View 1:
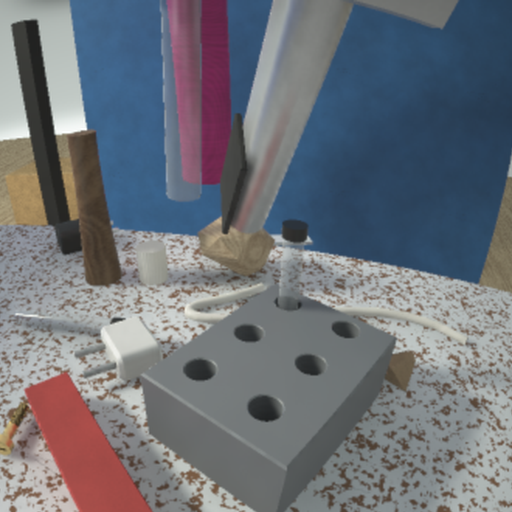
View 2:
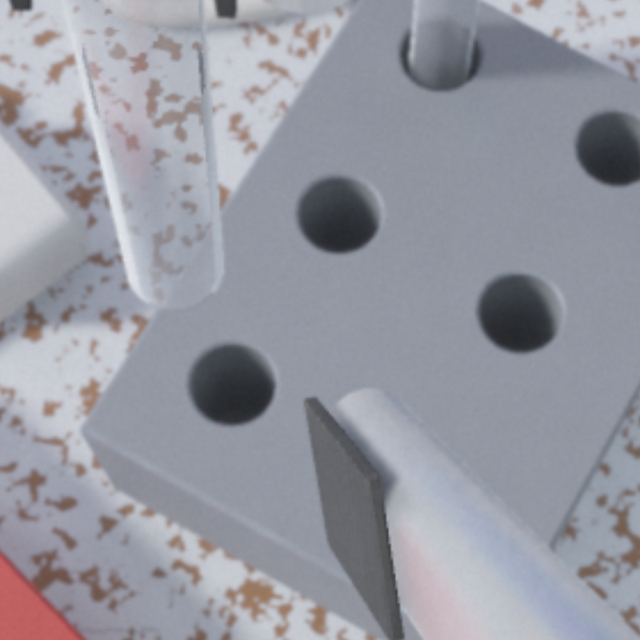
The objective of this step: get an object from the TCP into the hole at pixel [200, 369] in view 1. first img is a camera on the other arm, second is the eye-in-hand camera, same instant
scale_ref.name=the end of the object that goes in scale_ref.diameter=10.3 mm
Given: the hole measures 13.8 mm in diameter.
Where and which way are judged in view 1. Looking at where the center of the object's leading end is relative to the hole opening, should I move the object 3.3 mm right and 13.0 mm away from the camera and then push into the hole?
Not yet. Swing the object's upper end 3 deg left, pivoting on its leading end. Then make that move, and slide it straight in.
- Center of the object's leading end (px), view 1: (184, 196)
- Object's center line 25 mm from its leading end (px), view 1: (183, 115)
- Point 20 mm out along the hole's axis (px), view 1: (199, 330)
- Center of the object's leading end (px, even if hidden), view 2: (175, 268)
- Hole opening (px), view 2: (233, 383)
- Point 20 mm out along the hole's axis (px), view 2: (223, 341)
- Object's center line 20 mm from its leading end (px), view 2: (162, 184)
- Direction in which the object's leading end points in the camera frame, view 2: [-0.08, 0.24, 0.97]
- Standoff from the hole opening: 80.0 mm
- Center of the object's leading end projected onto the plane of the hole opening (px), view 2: (230, 464)
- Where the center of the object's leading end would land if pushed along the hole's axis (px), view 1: (193, 390)
